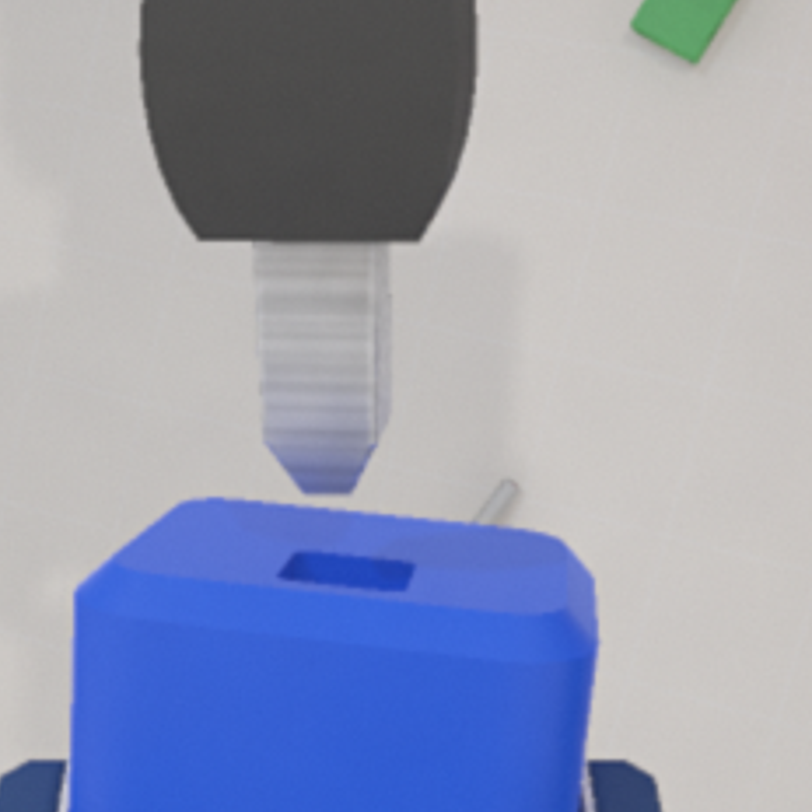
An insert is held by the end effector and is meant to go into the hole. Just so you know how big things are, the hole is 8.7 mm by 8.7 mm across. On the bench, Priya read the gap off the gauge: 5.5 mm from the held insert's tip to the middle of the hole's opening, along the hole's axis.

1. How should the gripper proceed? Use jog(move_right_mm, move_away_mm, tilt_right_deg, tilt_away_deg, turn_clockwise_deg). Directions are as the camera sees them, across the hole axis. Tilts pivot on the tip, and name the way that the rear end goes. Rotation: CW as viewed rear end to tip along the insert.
jog(1.7, -0.7, 5, 9, -1)
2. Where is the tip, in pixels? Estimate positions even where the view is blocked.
(330, 486)
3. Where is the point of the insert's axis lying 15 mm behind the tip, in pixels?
(324, 262)
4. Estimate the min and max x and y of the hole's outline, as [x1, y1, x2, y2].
[273, 549, 417, 593]
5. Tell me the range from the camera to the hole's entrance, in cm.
10.1 cm
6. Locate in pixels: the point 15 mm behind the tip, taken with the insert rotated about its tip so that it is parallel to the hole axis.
(347, 258)
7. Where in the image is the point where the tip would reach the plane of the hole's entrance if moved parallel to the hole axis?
(324, 566)
